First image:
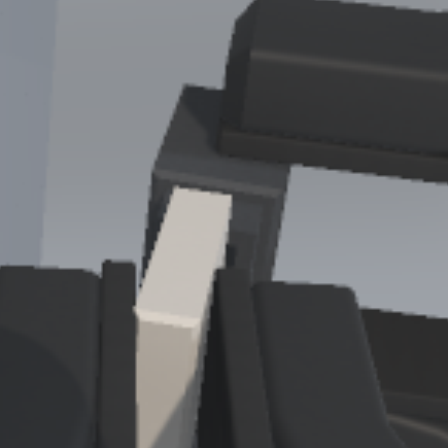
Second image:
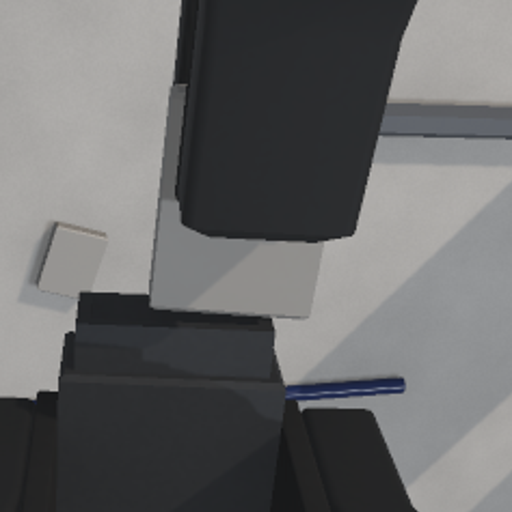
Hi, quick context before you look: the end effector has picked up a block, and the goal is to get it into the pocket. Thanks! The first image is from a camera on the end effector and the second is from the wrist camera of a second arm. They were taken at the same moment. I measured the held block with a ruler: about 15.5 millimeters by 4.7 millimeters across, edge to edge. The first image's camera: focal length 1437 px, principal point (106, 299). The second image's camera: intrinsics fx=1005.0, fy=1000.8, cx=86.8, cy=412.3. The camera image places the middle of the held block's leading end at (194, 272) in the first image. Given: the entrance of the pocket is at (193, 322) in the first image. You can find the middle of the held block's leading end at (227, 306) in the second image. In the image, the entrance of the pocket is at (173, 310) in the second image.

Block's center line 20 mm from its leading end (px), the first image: (158, 405)
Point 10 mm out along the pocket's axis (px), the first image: (175, 389)
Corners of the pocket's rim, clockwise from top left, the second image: (92, 297), (253, 303), (259, 325), (90, 318)
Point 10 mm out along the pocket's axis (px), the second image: (181, 213)
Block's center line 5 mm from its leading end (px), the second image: (234, 259)
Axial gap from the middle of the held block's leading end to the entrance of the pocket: 0.5 mm
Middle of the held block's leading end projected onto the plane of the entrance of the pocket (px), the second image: (226, 311)
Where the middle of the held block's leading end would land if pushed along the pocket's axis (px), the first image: (195, 269)
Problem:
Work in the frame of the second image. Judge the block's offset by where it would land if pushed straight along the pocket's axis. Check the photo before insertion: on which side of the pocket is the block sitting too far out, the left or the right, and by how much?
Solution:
The right, 5.2 mm
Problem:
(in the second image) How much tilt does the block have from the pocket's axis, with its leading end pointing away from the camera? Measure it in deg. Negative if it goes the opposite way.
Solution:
0
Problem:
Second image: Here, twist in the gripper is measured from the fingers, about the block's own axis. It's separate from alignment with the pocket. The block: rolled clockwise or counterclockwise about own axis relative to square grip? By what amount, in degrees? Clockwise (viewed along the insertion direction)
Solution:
0°
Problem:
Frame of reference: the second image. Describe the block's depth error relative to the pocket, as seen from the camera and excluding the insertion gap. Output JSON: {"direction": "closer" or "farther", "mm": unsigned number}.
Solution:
{"direction": "farther", "mm": 0.9}
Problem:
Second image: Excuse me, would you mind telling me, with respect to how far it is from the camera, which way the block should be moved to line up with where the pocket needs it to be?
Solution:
Nearer the camera
